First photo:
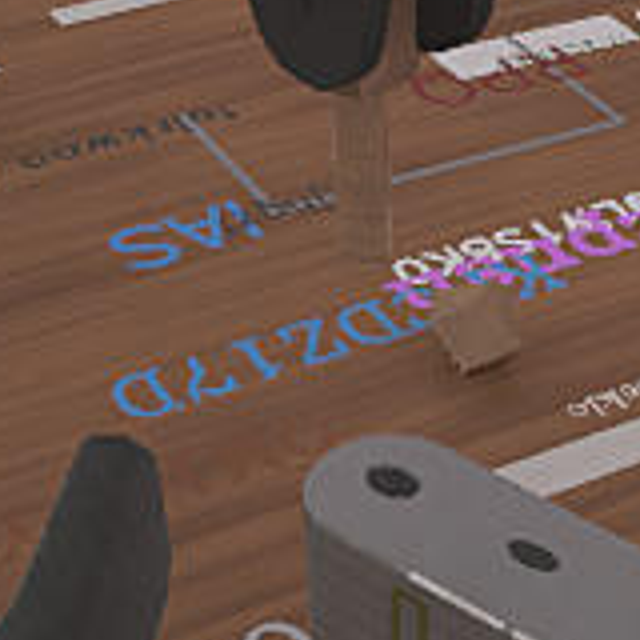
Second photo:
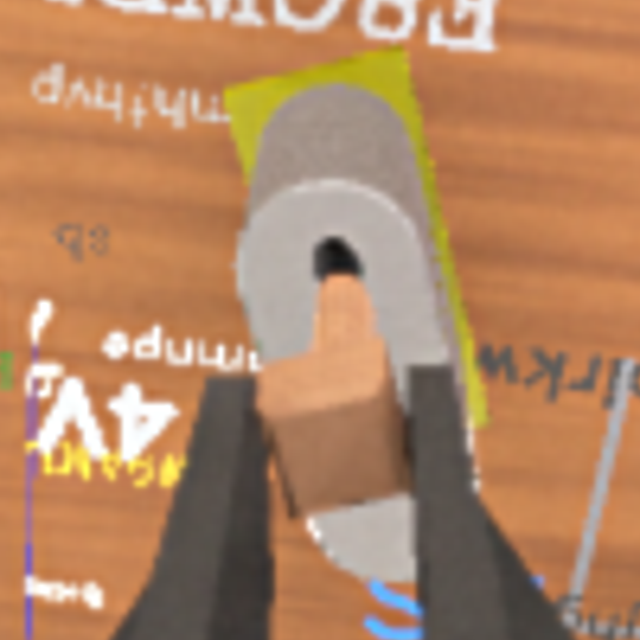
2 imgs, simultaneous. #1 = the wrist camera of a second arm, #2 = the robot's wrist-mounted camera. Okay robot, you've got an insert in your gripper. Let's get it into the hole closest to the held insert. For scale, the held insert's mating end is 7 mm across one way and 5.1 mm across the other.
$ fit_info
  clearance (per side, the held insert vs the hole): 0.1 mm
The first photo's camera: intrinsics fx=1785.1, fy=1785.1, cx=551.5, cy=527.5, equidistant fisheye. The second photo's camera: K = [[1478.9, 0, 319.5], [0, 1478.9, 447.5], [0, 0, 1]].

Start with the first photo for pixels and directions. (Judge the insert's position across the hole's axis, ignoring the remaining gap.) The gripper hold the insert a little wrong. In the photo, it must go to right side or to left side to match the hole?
Right side
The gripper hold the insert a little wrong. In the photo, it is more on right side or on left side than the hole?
Left side
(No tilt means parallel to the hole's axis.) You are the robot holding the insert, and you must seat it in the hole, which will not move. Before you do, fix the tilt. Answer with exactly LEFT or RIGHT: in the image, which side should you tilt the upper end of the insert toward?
RIGHT
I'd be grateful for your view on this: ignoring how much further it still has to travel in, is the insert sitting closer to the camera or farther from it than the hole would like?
farther
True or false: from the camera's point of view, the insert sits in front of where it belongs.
False
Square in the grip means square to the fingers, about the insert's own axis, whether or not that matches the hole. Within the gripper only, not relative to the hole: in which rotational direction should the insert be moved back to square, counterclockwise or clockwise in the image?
Clockwise
